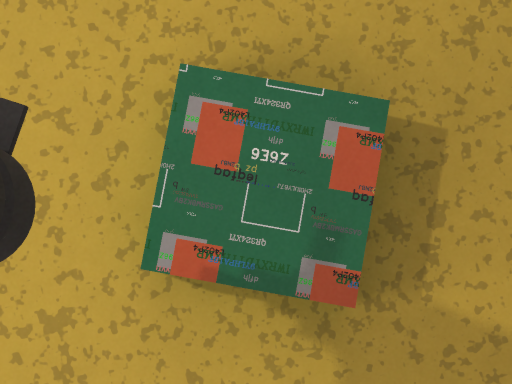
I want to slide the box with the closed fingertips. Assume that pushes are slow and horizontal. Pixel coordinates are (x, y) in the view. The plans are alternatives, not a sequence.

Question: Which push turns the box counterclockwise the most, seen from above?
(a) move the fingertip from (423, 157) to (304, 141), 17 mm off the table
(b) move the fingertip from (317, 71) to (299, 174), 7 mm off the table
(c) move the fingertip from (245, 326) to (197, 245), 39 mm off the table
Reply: (a)

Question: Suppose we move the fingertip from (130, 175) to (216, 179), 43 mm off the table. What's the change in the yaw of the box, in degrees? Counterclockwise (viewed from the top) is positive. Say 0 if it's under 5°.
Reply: 0
